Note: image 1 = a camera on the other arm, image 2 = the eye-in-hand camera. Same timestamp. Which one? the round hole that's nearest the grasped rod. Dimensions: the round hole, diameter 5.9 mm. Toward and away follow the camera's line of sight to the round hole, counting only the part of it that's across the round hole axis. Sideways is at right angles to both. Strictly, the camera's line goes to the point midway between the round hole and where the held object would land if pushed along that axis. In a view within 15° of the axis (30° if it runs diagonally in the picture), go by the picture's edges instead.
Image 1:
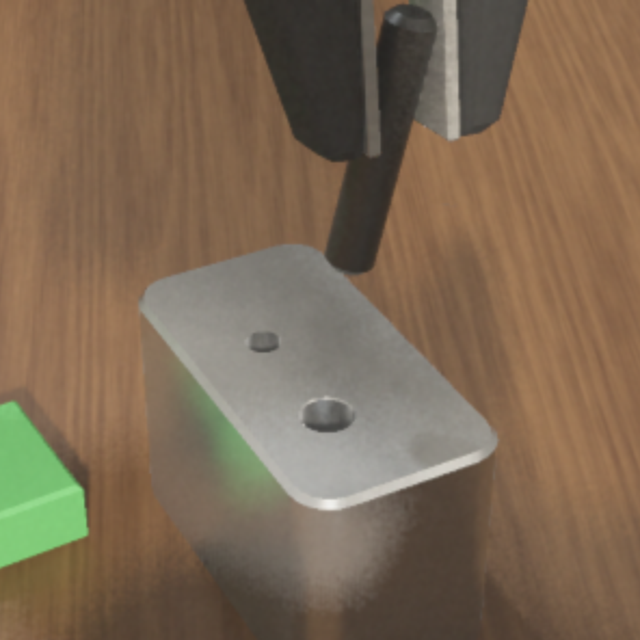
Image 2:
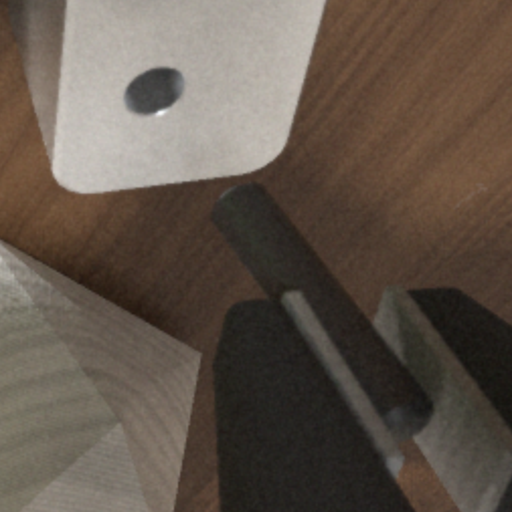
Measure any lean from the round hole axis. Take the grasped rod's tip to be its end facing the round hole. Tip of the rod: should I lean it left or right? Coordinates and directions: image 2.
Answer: Right.
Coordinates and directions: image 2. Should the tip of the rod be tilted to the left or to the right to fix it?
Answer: The tip should be tilted to the right.
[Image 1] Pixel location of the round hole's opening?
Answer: [327, 414]
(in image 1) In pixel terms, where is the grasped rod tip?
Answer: [347, 266]
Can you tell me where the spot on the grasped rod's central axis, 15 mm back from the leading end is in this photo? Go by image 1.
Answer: [381, 133]
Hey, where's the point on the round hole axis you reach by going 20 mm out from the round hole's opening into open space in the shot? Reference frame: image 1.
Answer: [328, 258]
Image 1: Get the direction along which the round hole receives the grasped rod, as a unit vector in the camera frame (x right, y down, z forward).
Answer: [0.00, 0.75, 0.66]
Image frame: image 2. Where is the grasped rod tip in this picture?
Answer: [234, 198]
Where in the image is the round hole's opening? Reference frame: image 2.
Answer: [154, 92]
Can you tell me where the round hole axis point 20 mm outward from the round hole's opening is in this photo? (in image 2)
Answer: [207, 230]
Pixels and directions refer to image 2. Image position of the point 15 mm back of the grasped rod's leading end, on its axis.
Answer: [321, 315]
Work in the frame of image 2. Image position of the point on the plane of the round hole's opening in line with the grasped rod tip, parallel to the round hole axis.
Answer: [185, 79]
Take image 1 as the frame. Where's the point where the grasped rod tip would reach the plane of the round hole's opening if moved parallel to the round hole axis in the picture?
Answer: [345, 401]
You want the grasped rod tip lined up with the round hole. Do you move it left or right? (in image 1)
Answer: Left
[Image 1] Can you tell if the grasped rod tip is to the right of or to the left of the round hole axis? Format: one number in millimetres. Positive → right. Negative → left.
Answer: 1.9
